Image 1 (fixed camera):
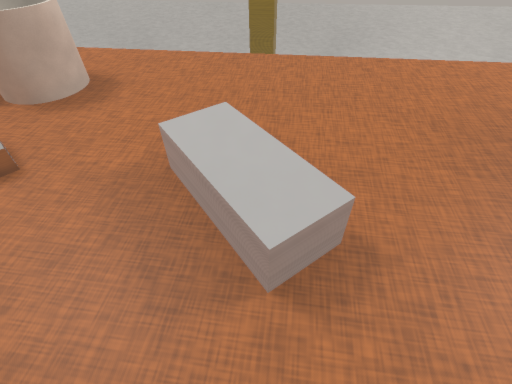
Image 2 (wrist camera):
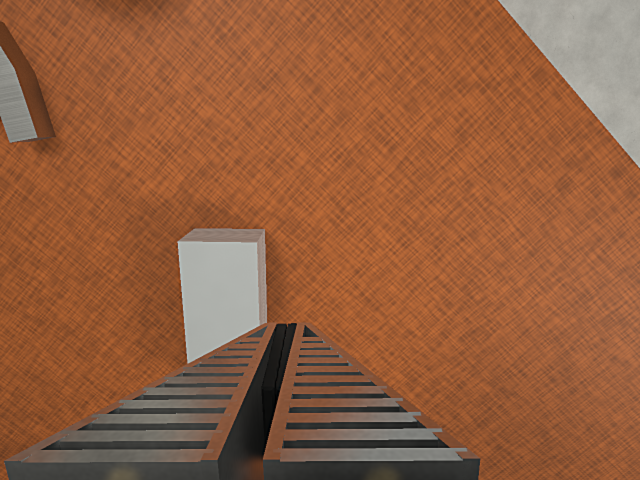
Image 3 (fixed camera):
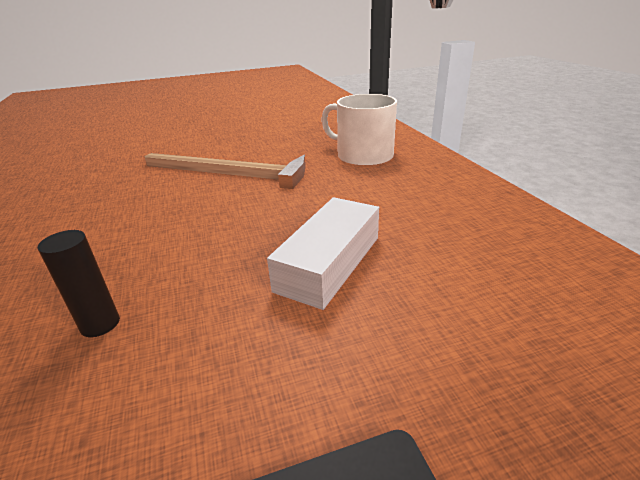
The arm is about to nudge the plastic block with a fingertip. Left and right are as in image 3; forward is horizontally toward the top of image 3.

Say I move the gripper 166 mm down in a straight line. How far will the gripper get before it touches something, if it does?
All the way
